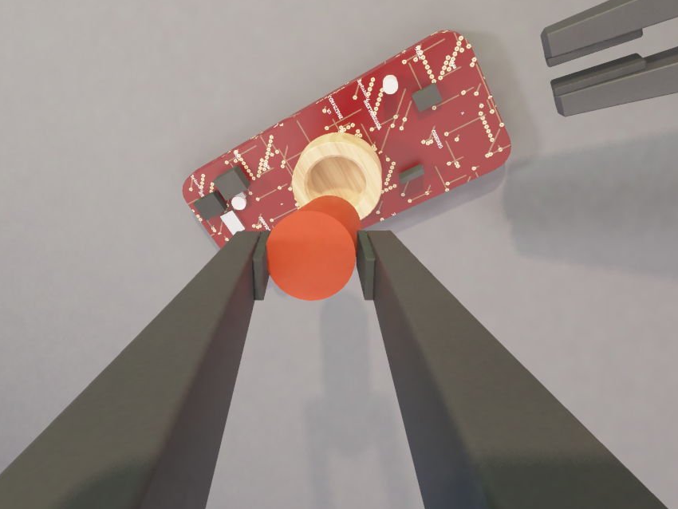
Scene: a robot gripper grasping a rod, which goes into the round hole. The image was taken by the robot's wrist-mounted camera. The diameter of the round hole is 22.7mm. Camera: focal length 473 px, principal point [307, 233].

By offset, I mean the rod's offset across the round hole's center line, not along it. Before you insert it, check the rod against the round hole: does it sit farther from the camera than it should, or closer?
Farther

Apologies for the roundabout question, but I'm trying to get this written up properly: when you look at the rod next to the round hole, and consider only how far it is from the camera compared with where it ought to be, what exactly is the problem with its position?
It's too far from the camera

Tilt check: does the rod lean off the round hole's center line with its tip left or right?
Right

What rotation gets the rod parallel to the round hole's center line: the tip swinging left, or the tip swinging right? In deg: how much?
Left, 4°

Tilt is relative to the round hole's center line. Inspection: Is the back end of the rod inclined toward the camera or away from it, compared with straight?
The back end is inclined 19° toward the camera.
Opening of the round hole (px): [336, 186]
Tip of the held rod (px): [329, 227]
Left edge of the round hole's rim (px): [307, 180]
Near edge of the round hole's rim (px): [342, 158]
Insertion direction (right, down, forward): [0.13, -0.47, 0.87]
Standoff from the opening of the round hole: 22.6 mm
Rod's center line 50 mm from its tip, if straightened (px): [310, 317]
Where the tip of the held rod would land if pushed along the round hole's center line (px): [334, 200]
